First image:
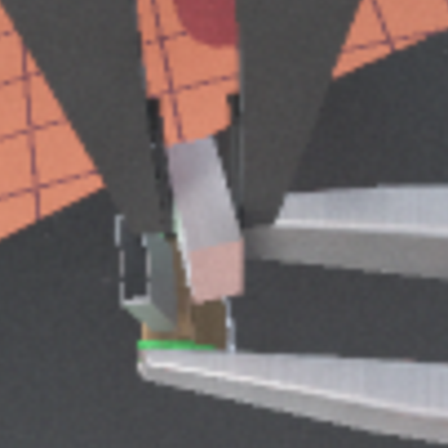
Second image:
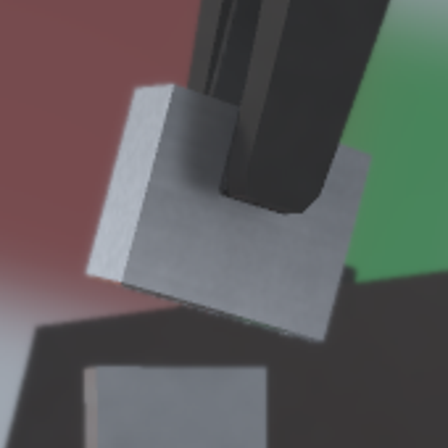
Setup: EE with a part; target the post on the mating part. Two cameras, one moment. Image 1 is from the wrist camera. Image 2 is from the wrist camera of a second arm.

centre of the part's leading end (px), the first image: (205, 248)
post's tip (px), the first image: (133, 258)
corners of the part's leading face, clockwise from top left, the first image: (169, 205), (215, 195), (242, 293), (193, 304)
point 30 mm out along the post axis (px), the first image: (85, 205)
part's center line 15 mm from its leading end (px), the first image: (201, 197)
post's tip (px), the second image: (175, 368)
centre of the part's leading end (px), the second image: (204, 310)
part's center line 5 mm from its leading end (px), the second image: (220, 253)
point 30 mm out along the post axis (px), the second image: (167, 53)
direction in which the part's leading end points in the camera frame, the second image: [-0.26, 0.96, 0.11]
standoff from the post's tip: 4.3 mm
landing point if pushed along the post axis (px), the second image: (205, 362)
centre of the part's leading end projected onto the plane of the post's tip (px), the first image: (209, 254)

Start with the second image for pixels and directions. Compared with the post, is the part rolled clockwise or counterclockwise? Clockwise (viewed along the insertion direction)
counterclockwise

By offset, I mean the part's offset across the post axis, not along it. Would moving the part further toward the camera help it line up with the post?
No

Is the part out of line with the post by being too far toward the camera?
Yes

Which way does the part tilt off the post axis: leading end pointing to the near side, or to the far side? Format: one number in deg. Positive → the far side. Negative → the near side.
4

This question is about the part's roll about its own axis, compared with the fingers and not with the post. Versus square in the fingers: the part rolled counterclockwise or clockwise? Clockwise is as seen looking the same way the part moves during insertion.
counterclockwise

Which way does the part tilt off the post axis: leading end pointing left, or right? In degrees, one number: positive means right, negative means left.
-16

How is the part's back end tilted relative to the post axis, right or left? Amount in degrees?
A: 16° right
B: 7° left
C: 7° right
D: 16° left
A

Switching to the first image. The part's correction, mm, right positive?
-13.1 mm

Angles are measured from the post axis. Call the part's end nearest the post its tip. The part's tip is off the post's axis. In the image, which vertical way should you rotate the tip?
Up

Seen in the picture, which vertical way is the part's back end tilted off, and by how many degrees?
Up, 15°
